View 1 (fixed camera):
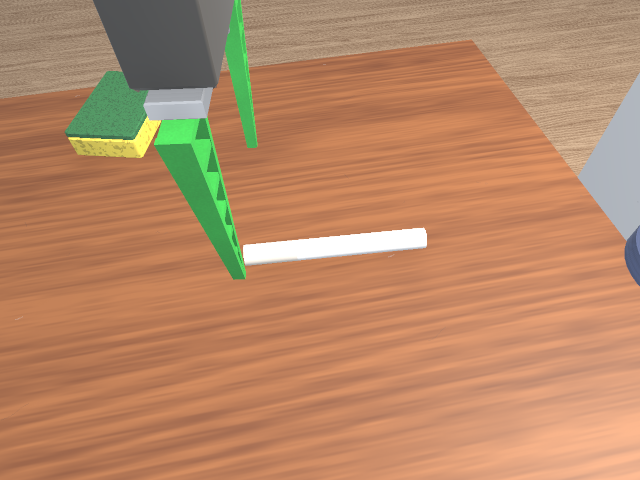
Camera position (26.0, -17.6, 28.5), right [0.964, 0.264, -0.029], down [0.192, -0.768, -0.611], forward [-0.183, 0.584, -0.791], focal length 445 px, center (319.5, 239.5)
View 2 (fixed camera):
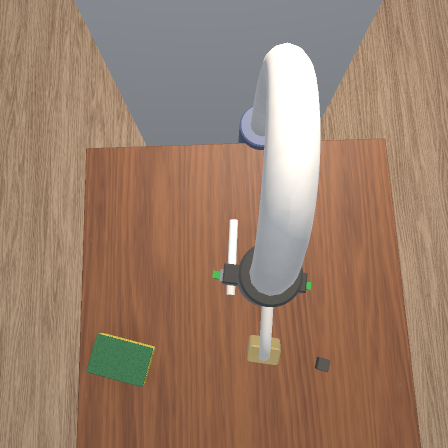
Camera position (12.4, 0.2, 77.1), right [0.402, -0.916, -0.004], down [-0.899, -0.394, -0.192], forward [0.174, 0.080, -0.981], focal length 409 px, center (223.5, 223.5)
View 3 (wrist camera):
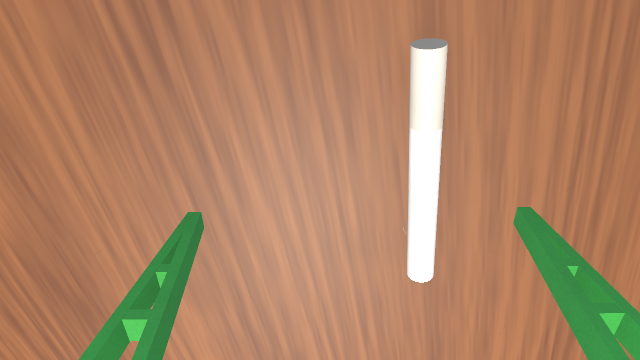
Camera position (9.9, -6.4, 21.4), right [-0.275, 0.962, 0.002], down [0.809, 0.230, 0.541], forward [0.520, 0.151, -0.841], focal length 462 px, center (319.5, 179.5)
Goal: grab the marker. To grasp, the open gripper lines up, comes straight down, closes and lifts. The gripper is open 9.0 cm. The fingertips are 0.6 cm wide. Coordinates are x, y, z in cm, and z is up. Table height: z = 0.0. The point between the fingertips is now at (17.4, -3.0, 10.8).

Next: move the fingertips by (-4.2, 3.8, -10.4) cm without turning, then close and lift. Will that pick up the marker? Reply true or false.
false
